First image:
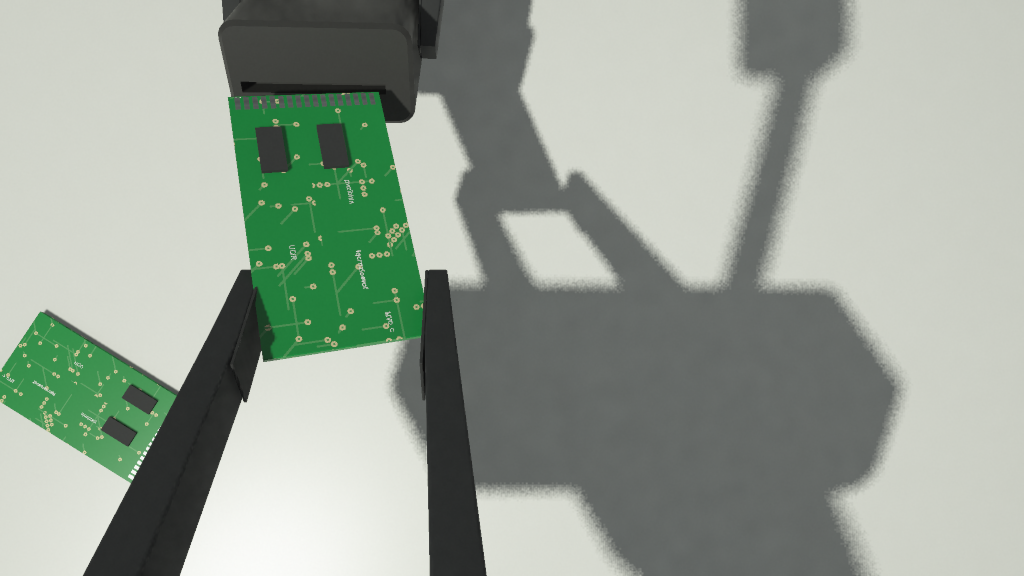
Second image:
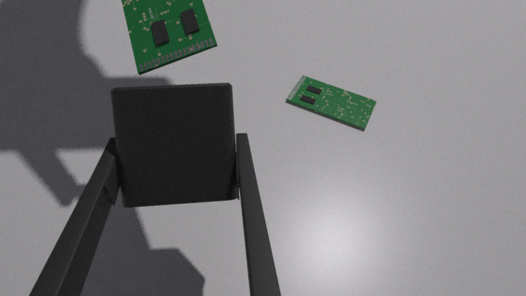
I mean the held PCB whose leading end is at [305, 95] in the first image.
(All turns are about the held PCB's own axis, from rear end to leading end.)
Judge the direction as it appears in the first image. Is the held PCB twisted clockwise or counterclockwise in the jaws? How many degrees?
clockwise, 12°

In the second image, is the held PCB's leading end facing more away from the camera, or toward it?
toward

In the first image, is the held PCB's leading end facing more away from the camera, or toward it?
away
